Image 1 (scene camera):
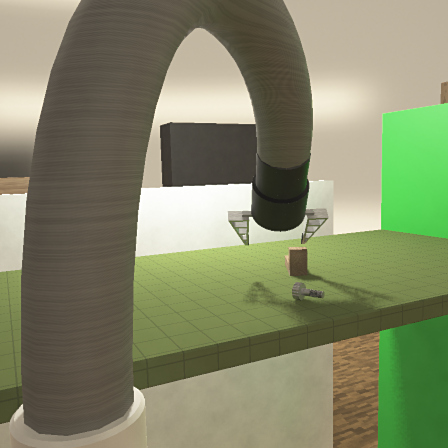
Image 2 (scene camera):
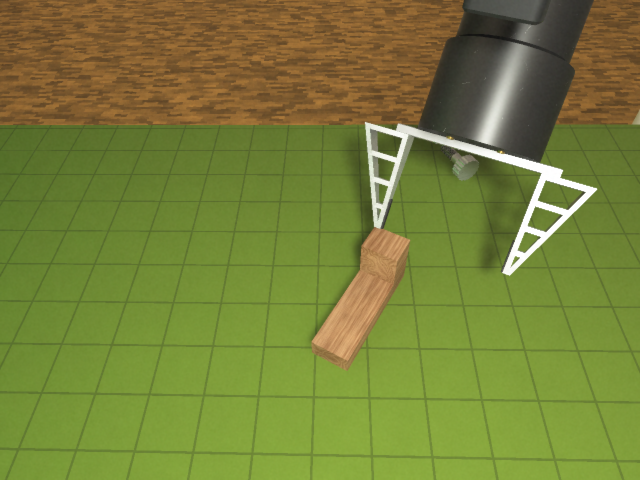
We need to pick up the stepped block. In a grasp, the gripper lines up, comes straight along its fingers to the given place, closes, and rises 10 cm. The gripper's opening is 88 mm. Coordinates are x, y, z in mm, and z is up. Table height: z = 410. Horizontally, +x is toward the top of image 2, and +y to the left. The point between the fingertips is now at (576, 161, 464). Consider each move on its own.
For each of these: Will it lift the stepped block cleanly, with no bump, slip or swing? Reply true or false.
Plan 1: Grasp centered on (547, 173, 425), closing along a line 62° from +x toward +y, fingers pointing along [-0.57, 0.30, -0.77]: false
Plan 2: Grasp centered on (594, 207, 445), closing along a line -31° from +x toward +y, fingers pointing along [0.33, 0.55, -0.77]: true
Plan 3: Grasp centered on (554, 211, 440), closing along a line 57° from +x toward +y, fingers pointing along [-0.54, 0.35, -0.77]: false
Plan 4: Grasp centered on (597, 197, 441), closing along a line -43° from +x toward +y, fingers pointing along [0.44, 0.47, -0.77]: true
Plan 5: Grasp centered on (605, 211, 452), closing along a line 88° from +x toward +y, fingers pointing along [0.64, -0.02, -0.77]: false
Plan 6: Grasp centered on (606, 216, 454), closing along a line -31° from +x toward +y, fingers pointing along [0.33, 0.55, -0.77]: false
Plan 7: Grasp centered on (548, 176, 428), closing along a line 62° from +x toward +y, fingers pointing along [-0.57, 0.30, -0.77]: false
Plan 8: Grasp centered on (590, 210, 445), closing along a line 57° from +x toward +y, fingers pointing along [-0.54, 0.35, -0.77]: true
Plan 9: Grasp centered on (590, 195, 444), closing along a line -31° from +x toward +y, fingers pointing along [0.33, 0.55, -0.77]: true
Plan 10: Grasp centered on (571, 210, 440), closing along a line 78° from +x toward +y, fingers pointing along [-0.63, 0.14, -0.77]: true
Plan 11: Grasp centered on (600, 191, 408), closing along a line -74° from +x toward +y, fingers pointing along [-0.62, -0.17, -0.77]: false
